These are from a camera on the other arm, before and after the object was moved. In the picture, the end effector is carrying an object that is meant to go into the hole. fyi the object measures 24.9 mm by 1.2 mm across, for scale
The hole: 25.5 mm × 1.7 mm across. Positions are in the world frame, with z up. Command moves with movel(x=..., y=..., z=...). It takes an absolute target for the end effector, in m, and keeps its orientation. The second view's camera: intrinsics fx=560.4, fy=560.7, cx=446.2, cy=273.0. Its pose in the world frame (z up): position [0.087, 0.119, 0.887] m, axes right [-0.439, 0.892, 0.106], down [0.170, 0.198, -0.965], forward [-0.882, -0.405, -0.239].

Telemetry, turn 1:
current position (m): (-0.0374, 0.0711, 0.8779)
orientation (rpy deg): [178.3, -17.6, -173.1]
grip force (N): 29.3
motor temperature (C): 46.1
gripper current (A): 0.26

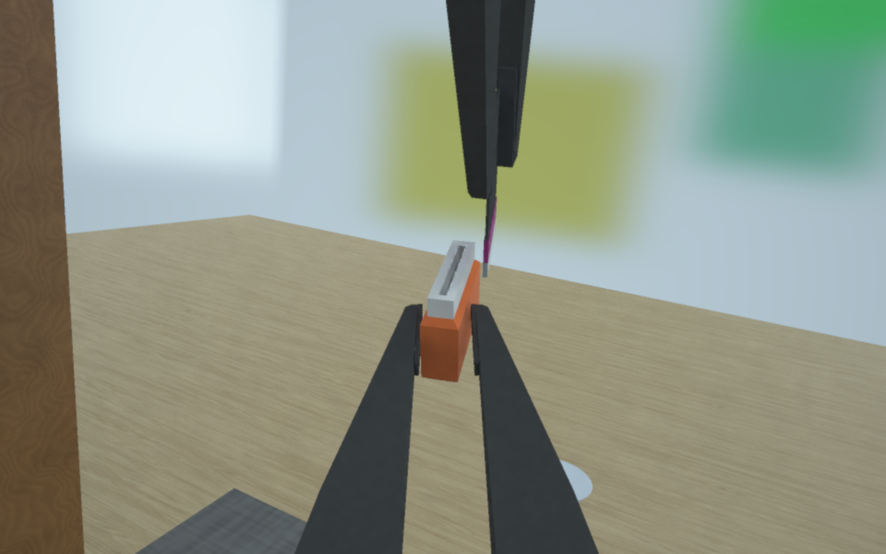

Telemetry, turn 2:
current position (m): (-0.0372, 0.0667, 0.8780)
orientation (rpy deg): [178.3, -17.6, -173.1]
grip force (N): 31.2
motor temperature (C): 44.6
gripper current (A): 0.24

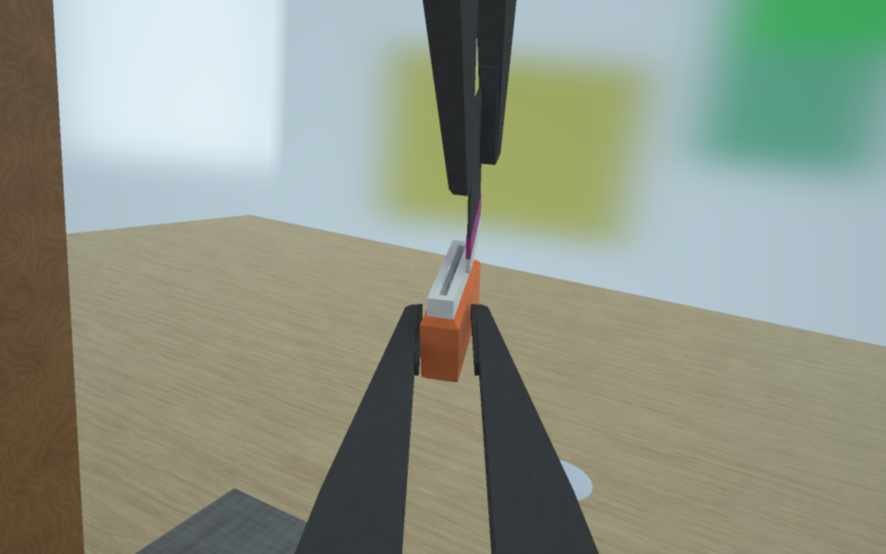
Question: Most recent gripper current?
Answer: 0.24 A

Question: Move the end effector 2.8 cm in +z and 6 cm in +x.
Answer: movel(x=0.0228, y=0.0667, z=0.9060)

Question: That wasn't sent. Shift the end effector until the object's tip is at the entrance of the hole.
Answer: movel(x=-0.0272, y=0.0660, z=0.8743)
